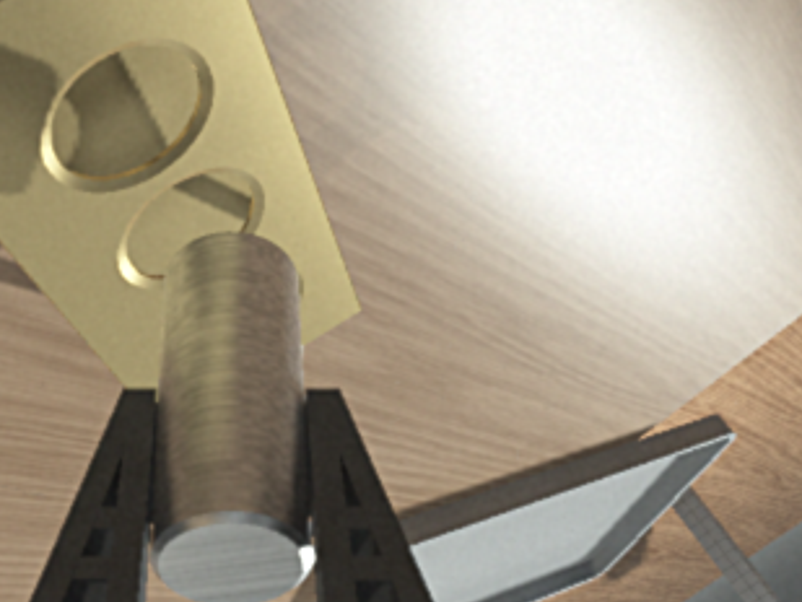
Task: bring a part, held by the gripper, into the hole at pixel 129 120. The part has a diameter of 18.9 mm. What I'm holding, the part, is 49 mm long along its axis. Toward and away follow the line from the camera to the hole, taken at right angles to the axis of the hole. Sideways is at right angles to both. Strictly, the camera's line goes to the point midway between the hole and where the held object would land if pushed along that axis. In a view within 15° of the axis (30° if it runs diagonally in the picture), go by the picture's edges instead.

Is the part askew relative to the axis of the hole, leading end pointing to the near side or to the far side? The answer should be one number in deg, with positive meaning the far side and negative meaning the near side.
20
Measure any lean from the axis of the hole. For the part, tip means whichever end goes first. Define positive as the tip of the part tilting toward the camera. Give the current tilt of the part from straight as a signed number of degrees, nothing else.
-20
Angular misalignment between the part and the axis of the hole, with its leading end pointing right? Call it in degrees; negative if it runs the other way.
21
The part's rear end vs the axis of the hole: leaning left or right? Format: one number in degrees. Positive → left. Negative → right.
21
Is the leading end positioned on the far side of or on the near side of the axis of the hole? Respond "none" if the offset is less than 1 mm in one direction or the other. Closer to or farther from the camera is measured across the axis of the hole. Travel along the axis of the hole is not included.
far side
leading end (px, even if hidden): (231, 279)
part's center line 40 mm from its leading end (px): (231, 504)
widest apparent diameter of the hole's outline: 167 px
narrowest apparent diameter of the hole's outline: 115 px
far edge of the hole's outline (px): (158, 165)
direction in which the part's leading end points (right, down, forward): [0.01, -0.78, 0.62]
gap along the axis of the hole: 16 mm
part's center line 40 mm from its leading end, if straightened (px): (373, 504)
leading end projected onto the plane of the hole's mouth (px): (181, 201)
